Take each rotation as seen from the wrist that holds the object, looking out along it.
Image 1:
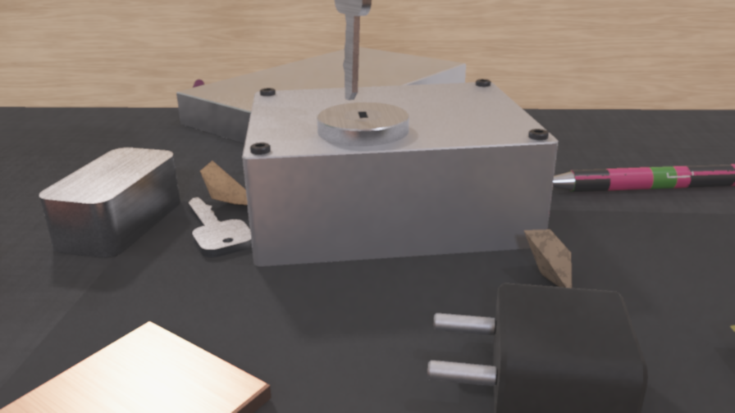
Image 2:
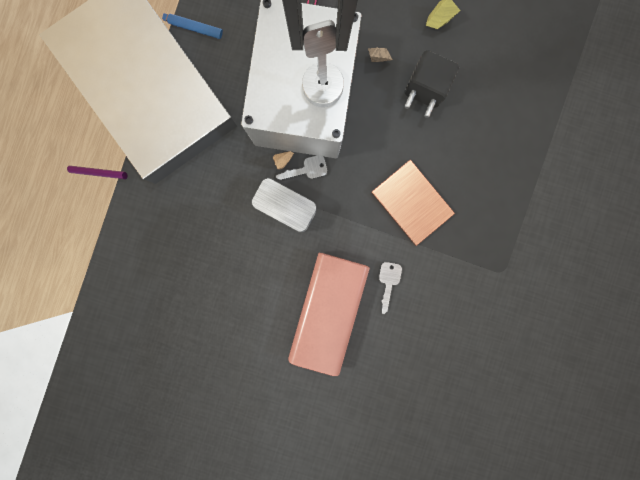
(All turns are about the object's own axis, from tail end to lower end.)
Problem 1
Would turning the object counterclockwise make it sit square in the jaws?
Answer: No
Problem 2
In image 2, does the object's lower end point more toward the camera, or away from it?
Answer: Away
